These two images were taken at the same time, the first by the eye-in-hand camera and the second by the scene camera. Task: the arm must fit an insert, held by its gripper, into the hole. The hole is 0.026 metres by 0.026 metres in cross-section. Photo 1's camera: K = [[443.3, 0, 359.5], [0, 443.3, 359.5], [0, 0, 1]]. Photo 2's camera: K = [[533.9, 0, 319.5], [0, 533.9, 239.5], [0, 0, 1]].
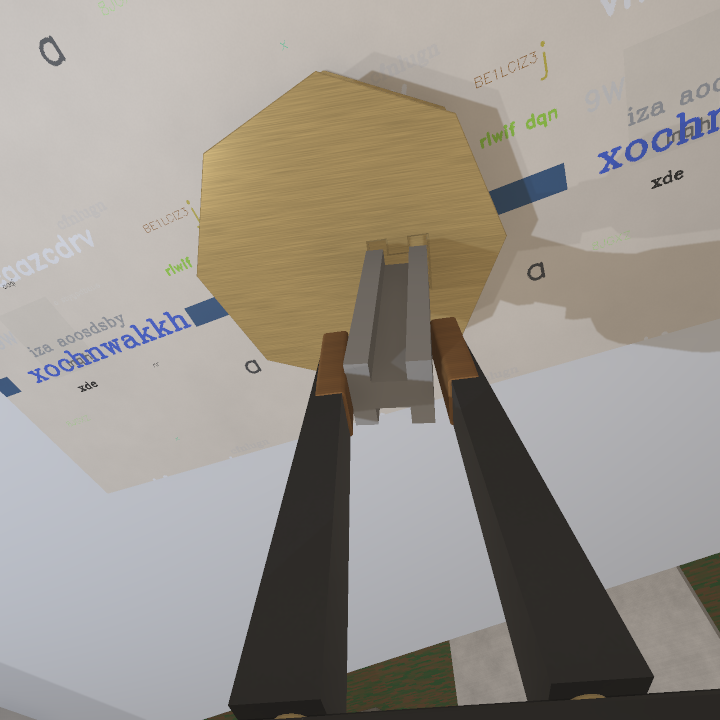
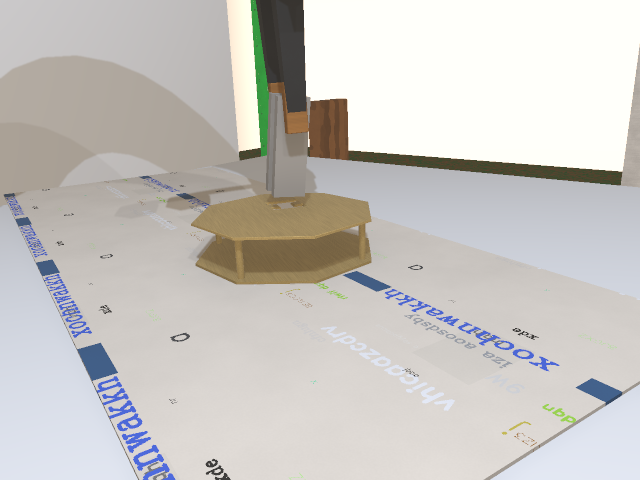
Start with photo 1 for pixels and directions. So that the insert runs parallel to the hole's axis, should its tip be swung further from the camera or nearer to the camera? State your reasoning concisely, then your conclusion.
Tip at (398, 275)
50 mm back along its center line: (394, 342)
If it were straight, that would be at (405, 331)
The difference has a component of 9.4 px further from the camera
At about 2.46 px/mm, that's 9.4 / 2.46 = 3.8 mm
Its back end leans asin(3.8 / 50) = 4° that way, so its tip points nearer to the camera
=> Further
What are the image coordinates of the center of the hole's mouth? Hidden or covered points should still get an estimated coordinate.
(400, 266)
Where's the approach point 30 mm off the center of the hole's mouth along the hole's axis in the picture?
(403, 294)
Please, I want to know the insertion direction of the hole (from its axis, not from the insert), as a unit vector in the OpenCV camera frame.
[0.02, -0.55, 0.83]
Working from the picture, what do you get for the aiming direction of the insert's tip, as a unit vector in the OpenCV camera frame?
[0.10, -0.62, 0.78]
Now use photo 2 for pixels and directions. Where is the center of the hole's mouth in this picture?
(285, 204)
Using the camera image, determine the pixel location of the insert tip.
(284, 192)
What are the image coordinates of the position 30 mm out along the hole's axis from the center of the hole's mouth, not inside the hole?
(283, 168)
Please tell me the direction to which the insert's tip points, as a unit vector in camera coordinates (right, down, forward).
[-0.07, 0.93, 0.35]
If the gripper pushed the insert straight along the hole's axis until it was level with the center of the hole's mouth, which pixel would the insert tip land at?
(285, 204)
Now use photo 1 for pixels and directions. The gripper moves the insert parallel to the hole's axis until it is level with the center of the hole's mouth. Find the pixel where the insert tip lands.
(397, 266)
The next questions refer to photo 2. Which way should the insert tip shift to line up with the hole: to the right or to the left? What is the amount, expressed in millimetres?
0.0 mm
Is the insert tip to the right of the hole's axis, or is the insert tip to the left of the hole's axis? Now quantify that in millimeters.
0.0 mm
